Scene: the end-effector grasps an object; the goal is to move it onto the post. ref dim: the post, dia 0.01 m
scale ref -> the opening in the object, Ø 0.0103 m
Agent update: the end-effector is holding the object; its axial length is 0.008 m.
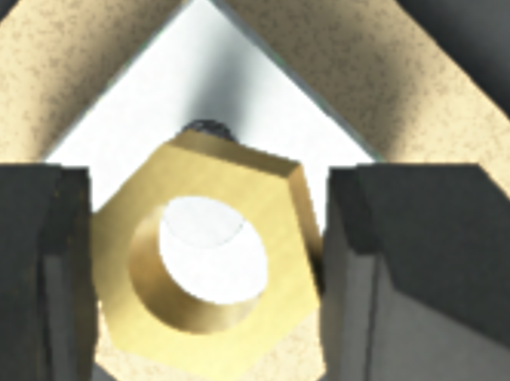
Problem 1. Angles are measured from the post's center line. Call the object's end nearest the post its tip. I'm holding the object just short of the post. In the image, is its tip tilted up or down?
Down

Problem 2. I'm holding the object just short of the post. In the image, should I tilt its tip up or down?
Up

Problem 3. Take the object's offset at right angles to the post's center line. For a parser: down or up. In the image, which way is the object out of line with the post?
up

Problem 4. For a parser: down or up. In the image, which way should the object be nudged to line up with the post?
down

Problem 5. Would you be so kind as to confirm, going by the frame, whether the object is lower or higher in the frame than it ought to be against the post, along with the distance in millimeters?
Higher, 6.2 mm

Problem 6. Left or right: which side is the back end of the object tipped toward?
Left

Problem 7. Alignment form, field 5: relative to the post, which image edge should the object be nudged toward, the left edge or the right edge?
Left edge

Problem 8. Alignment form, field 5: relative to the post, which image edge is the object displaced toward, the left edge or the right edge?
Right edge

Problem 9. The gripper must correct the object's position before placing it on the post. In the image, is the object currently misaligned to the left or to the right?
To the right
